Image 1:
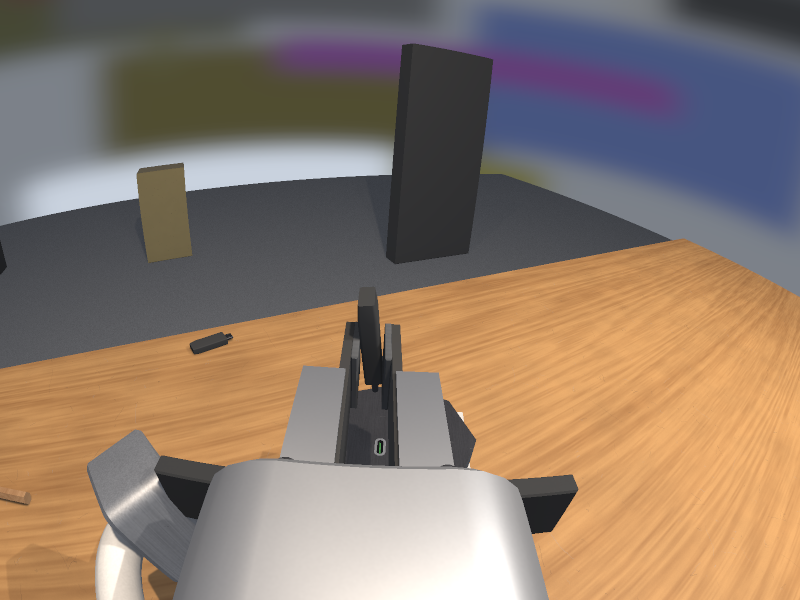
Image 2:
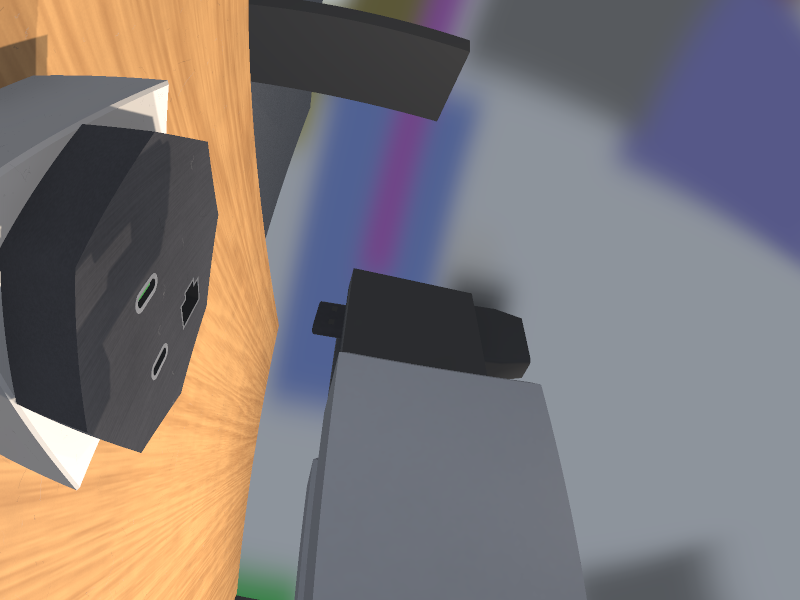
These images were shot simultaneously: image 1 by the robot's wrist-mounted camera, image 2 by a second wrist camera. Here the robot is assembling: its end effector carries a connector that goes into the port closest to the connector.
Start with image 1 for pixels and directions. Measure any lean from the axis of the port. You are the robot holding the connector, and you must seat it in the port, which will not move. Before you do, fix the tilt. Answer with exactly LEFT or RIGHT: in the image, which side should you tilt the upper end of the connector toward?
RIGHT
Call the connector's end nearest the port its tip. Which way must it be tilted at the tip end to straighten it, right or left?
left
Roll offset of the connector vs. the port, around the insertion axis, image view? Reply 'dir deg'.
ccw 2.9
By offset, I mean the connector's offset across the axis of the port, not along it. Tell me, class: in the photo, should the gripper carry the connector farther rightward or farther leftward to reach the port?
It should carry it farther rightward.
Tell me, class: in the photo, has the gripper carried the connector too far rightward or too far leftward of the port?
It has carried it too far leftward.
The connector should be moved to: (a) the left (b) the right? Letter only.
b
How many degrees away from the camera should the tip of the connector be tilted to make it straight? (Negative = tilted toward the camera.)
-3.6°
